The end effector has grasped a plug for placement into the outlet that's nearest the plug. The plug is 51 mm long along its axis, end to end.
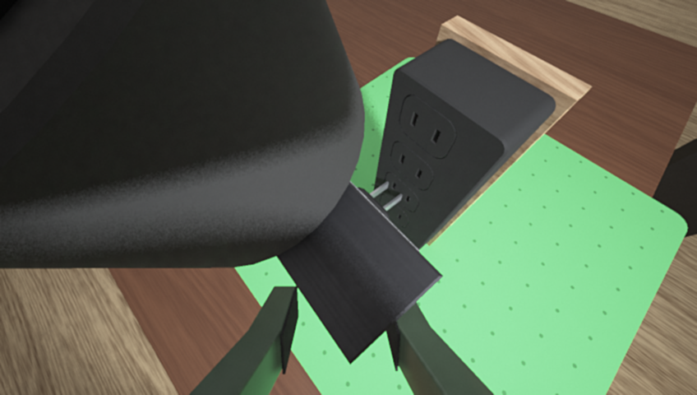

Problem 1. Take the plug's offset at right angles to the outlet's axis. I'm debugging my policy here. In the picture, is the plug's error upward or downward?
Upward
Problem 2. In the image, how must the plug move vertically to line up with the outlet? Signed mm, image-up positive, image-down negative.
-3.5 mm
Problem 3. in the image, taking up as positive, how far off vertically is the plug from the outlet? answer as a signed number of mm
+3.5 mm
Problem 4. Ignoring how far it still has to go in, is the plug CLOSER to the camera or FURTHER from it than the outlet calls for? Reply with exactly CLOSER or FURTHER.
FURTHER
